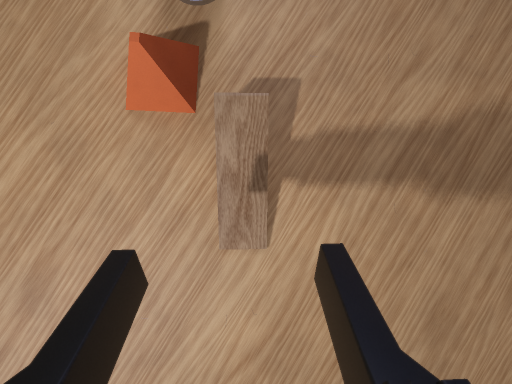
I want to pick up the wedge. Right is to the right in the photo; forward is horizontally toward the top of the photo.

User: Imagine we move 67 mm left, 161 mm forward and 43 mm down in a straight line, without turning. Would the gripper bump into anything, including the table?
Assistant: No.
